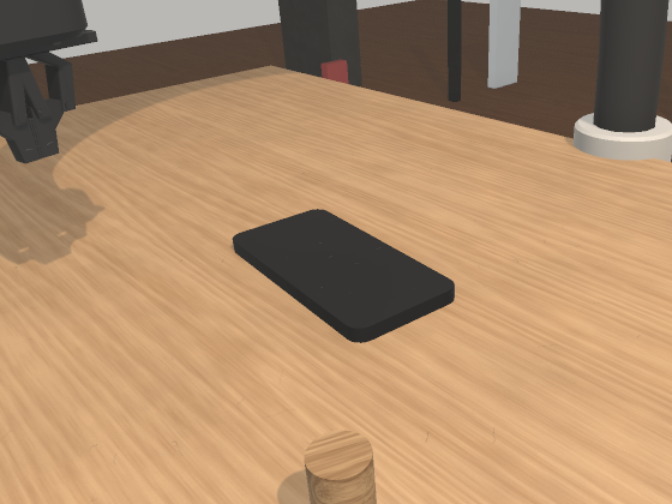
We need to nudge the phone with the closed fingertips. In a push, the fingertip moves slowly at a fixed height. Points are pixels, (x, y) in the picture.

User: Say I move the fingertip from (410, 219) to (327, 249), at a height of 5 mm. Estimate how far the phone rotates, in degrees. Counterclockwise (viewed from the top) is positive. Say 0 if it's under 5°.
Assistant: 23
